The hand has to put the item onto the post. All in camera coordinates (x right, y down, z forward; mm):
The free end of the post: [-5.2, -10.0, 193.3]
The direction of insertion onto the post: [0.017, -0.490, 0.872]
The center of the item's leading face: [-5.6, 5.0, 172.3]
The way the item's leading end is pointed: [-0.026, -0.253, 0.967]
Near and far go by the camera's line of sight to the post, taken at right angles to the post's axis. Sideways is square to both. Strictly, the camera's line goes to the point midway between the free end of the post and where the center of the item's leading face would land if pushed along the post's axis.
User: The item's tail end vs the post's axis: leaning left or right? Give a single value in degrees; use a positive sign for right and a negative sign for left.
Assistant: 1
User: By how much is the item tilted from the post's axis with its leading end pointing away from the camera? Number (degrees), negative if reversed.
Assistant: 15
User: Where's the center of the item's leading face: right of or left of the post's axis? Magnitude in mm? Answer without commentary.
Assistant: 0 mm
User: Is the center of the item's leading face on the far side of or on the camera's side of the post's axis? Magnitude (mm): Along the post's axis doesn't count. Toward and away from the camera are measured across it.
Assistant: far side, 3 mm
